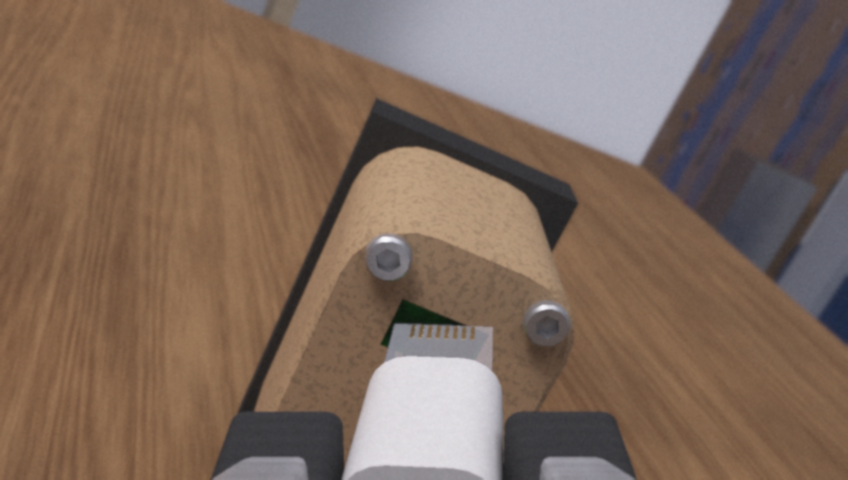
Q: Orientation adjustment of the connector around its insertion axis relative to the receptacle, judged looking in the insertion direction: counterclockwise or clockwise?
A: clockwise
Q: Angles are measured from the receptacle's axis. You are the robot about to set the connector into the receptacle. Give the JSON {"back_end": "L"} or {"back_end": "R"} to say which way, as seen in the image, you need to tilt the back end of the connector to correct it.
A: {"back_end": "R"}
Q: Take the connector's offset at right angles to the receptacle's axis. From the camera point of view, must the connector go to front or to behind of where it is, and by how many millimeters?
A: To behind, 2.3 mm
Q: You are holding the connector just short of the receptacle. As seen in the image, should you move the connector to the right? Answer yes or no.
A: No
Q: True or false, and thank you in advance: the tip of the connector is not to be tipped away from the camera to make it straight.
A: True
